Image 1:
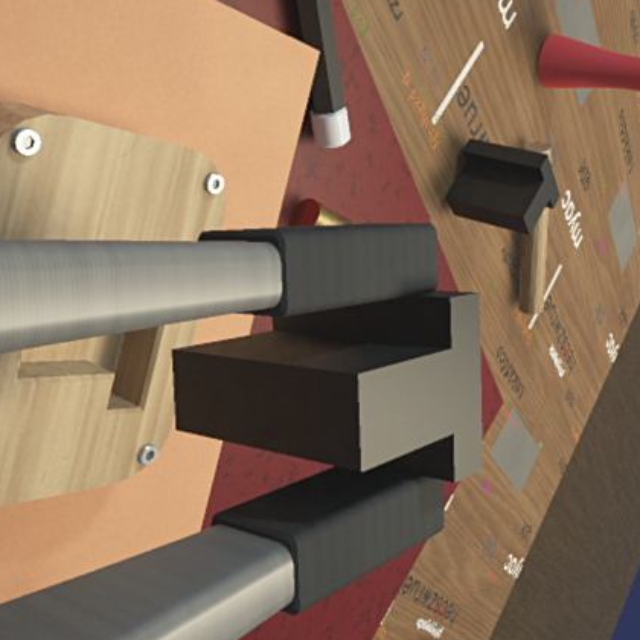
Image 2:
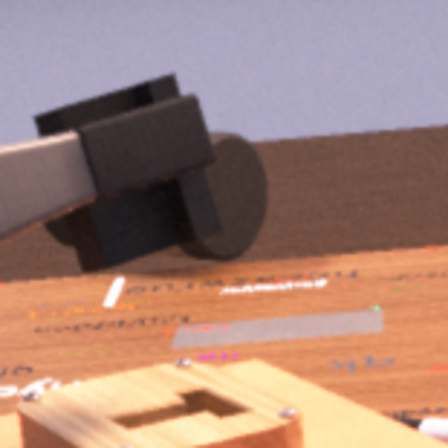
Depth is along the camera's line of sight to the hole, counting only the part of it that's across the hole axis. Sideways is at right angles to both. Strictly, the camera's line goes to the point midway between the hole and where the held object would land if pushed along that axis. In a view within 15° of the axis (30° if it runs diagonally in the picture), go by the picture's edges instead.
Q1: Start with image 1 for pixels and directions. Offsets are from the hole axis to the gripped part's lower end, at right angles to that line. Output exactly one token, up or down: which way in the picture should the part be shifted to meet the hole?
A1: down
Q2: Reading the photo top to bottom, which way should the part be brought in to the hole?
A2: Toward the bottom
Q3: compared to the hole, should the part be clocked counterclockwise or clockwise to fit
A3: clockwise
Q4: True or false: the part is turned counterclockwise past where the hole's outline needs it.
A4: True
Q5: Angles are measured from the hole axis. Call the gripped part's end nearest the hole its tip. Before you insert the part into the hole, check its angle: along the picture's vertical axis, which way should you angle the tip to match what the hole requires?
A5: Up
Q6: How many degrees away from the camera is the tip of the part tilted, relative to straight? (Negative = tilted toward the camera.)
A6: 11°
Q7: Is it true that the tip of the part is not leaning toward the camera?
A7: Yes
